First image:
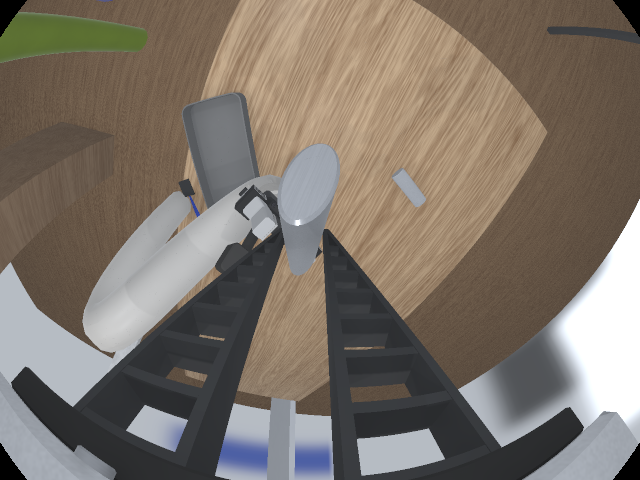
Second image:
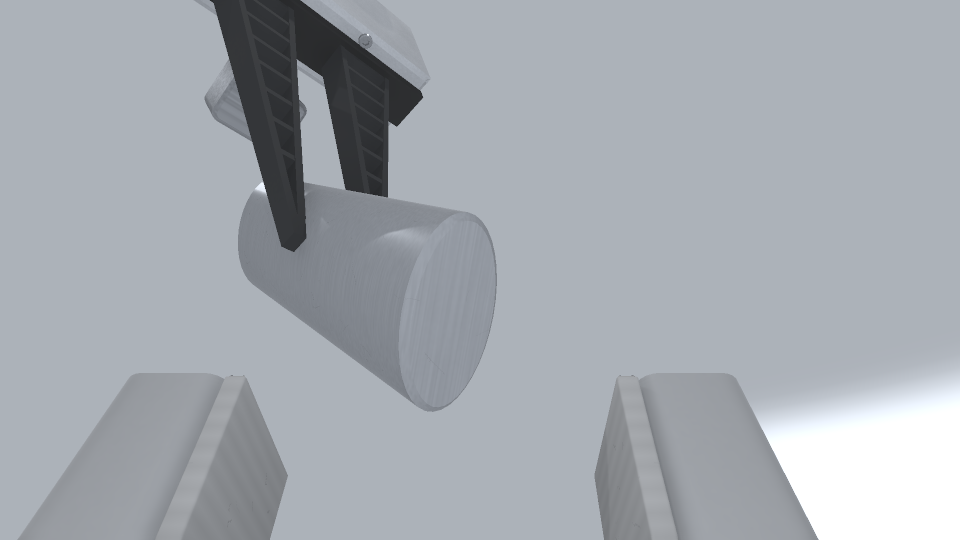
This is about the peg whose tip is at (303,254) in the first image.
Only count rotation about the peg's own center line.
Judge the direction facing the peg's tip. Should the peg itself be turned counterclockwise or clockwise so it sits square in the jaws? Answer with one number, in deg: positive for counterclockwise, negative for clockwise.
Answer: -17

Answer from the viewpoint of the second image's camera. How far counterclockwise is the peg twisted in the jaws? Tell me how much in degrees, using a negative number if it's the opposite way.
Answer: +17

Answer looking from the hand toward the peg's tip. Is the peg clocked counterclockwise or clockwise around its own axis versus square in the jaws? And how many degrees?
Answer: 17° clockwise

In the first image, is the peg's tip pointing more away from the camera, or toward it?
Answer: Away
